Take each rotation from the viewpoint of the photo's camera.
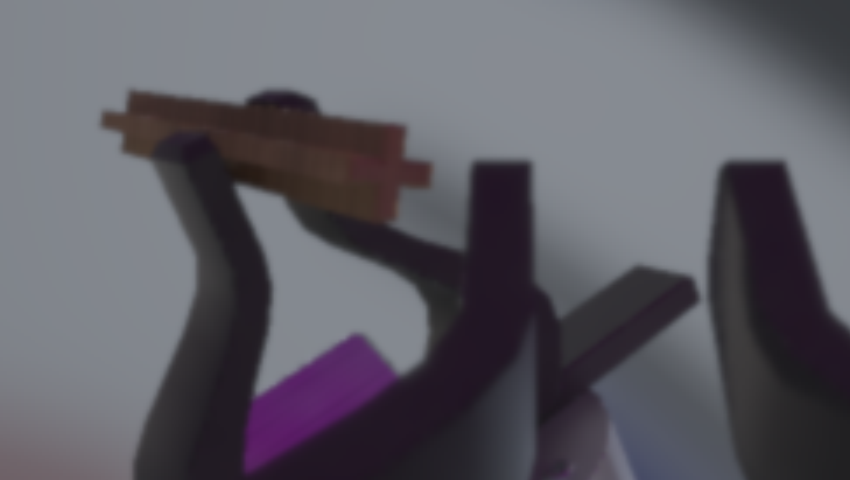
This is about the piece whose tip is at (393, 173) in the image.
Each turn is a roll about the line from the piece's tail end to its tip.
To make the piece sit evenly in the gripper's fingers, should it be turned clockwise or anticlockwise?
Anticlockwise
